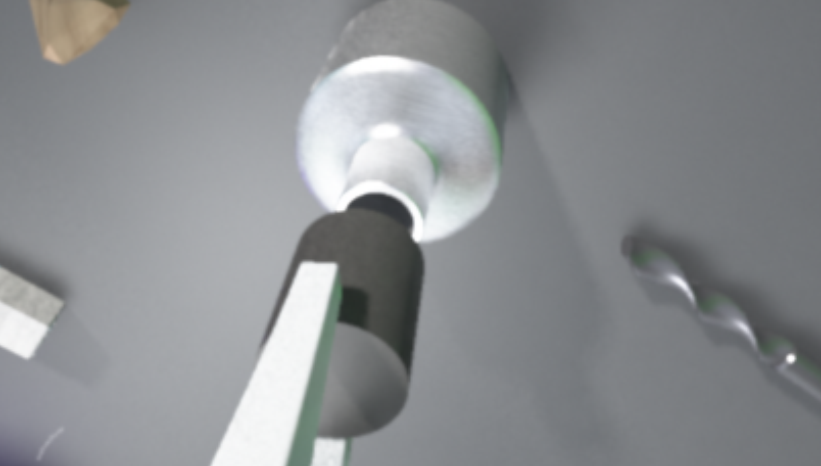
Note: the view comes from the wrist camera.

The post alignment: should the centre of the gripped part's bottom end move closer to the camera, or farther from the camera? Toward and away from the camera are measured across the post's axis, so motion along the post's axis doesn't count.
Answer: farther
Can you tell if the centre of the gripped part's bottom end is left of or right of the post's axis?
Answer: left
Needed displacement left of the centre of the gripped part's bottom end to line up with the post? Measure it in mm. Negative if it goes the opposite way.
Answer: -0.8
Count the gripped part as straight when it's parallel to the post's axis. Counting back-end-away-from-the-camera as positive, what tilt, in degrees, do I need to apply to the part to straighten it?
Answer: 3 degrees
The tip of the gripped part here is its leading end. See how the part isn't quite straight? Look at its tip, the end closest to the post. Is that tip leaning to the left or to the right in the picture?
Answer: Left
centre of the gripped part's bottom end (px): (361, 263)
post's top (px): (378, 223)
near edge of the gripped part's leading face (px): (376, 210)
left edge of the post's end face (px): (334, 209)
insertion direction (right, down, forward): [0.04, -0.63, 0.78]
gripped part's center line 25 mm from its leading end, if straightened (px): (325, 380)
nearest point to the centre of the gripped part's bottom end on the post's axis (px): (364, 271)
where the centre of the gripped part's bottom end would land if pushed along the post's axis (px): (375, 215)
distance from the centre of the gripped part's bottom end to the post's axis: 1.5 mm
